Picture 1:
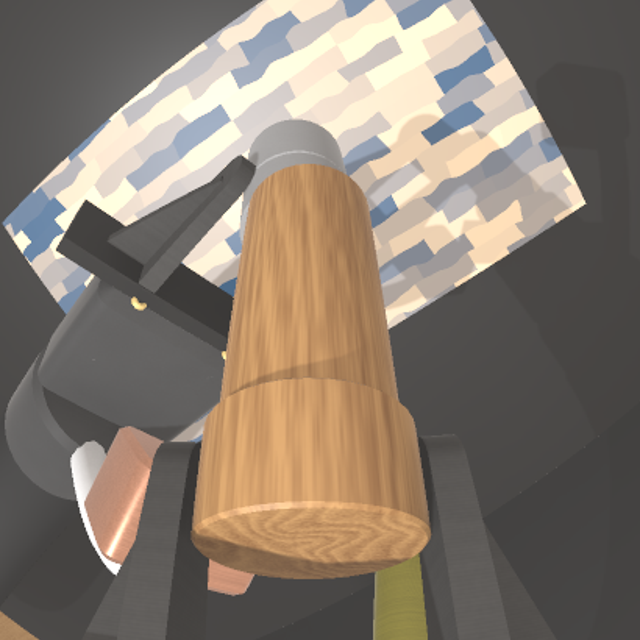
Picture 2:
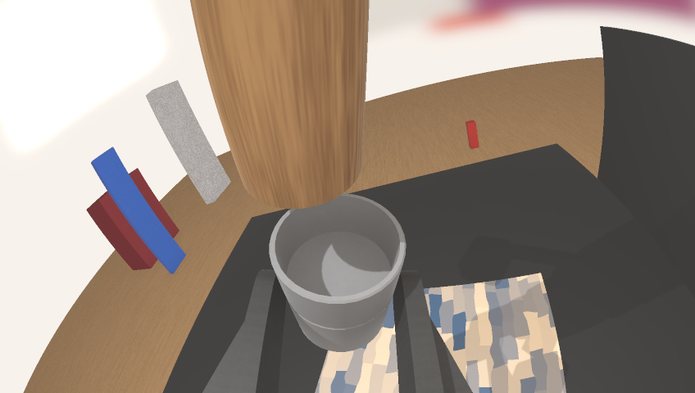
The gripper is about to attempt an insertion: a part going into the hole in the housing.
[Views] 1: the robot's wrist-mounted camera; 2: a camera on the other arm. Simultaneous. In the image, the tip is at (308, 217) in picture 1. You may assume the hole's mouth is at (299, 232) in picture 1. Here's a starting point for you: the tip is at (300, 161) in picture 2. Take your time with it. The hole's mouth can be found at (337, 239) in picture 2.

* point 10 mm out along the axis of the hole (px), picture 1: (301, 256)
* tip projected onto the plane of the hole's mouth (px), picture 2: (306, 205)
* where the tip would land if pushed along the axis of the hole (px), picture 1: (305, 187)
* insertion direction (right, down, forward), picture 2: [0.00, 0.72, 0.69]
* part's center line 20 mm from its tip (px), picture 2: (288, 72)
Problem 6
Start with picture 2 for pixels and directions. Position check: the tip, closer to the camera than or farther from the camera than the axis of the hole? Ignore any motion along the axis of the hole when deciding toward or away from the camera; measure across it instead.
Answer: farther
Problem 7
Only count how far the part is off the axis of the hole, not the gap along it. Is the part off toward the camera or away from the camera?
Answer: away from the camera
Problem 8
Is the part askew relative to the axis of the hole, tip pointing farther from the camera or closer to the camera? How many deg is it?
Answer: 5 degrees farther
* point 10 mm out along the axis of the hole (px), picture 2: (335, 207)
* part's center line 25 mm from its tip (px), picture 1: (308, 297)
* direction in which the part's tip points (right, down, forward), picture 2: [0.00, 0.66, 0.75]
